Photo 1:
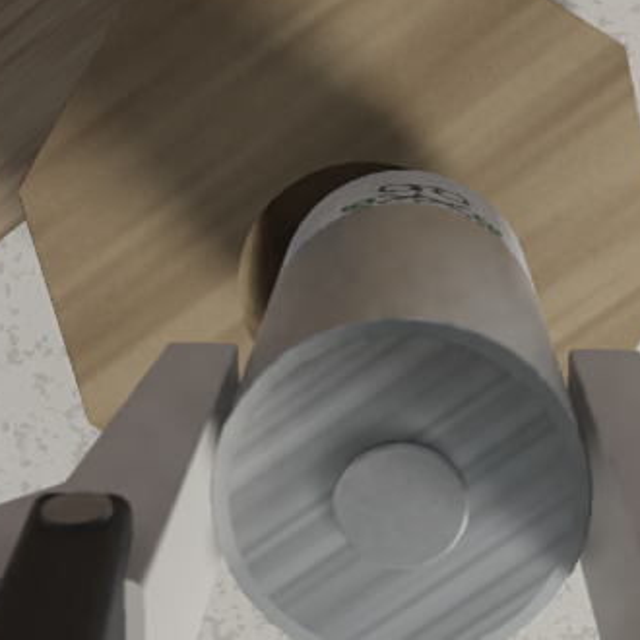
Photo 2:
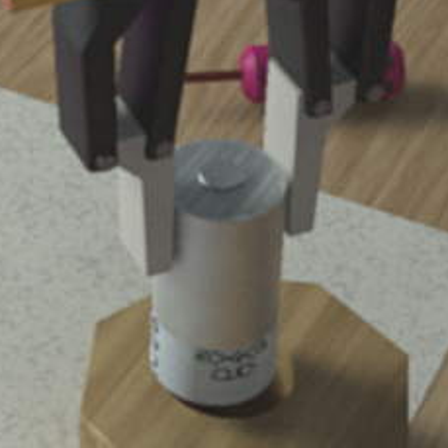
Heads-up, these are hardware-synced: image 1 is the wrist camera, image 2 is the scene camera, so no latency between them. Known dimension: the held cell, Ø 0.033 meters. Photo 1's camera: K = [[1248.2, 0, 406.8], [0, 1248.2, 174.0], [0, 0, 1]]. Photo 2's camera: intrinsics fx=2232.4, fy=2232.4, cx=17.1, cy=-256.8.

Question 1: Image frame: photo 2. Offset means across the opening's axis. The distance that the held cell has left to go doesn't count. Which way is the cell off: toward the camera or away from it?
Toward the camera, 4.1 mm.
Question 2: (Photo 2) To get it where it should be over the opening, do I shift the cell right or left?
right
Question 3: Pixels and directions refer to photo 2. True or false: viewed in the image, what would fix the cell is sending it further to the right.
True
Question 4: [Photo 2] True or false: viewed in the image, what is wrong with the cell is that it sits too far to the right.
False
